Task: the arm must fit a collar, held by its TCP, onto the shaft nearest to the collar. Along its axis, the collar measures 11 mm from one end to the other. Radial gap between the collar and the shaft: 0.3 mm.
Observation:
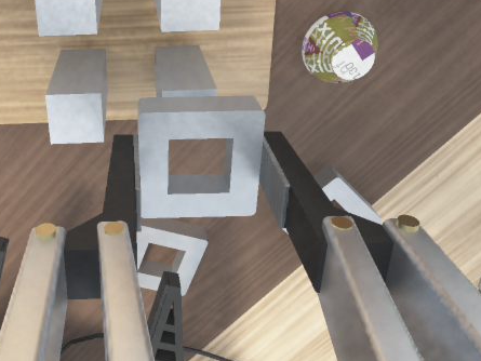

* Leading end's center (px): [195, 148]
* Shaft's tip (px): [189, 115]
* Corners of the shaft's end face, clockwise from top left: [161, 91], [217, 89], [215, 138], [162, 139]
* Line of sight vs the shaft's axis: 26°
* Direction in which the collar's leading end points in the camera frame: [-0.03, -0.41, 0.91]
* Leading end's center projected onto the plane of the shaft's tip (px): [190, 128]
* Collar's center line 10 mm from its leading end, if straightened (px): [199, 164]

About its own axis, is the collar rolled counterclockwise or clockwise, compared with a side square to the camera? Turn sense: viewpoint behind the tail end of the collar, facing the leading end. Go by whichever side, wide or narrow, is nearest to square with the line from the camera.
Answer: Clockwise

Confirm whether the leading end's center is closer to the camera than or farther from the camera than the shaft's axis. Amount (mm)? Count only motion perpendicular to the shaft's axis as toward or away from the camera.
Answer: 5 mm farther

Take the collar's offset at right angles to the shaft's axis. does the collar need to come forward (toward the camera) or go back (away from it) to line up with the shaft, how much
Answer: forward, 5 mm
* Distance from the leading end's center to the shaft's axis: 5 mm
